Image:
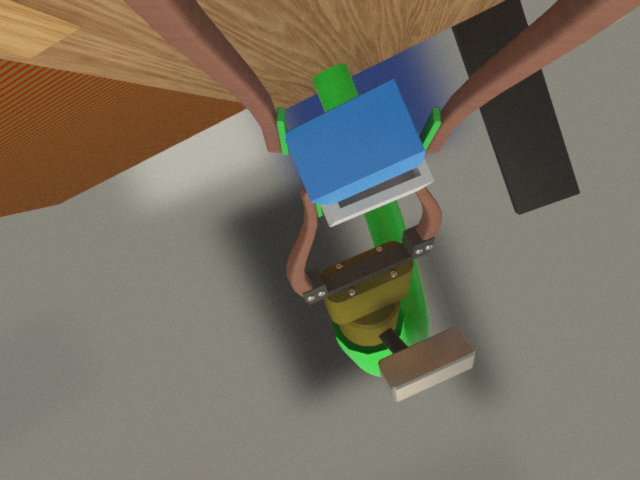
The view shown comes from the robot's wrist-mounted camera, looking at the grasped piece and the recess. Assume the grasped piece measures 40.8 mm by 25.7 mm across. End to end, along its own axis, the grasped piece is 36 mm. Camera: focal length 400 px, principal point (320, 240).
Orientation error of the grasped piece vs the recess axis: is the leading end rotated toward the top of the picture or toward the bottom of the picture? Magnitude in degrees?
Up, 8 degrees
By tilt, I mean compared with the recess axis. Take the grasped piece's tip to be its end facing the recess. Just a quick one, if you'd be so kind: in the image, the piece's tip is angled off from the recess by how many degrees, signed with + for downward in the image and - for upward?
-8°
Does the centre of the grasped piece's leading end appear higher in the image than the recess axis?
No
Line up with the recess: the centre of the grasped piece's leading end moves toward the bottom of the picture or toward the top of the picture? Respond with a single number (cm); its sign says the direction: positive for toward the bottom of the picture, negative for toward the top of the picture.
-0.15
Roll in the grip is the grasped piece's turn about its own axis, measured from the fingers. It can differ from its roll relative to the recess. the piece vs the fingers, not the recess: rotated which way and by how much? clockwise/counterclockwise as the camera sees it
counterclockwise, 23°
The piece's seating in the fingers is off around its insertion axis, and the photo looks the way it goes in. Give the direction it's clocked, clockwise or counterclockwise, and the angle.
counterclockwise, 23°
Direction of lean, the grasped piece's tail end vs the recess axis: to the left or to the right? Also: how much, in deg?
Left, 17 degrees
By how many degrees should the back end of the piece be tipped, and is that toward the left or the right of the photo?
17°, toward the right.
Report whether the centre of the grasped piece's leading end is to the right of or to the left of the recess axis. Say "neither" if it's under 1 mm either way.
Left
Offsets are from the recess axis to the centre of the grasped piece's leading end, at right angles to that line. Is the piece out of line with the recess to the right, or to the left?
left
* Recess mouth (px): (370, 165)
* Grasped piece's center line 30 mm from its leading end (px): (353, 144)
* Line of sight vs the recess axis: 19 degrees
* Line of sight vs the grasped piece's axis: 10 degrees
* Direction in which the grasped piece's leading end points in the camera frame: [0.21, -0.06, 0.98]
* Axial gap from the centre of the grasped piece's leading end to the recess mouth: 1.82 cm
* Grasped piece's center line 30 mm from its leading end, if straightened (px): (379, 132)
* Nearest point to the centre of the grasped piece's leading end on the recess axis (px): (378, 154)
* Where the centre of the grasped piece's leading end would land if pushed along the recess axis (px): (355, 168)
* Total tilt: 18 degrees
